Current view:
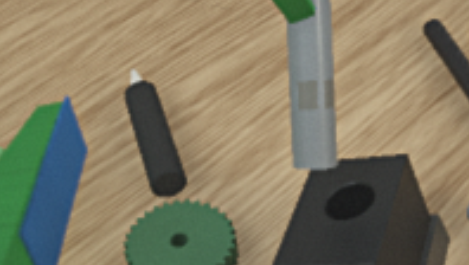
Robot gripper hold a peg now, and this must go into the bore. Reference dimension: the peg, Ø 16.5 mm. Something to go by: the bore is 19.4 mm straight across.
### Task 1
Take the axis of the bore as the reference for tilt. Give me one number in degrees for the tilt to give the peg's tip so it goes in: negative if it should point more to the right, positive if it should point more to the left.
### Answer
-22°
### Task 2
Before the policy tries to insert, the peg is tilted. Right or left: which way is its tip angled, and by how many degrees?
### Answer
Left, 22 degrees
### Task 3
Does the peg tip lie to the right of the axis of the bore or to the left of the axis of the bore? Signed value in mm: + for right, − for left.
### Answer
-6.3
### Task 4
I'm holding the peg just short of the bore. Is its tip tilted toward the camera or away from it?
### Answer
Toward the camera.
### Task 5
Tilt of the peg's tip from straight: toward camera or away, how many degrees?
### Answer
Toward, 27°
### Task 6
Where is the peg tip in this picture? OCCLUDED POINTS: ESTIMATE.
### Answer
(315, 165)
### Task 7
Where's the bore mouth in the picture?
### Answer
(349, 200)
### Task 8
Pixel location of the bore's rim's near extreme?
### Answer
(356, 215)
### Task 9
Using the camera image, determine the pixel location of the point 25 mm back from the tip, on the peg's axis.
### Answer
(312, 97)
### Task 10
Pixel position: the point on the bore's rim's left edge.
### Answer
(325, 210)
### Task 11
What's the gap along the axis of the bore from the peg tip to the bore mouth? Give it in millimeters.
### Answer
19.6 mm
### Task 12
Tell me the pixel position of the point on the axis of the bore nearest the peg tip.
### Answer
(332, 161)
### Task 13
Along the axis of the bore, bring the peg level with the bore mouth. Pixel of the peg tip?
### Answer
(332, 203)
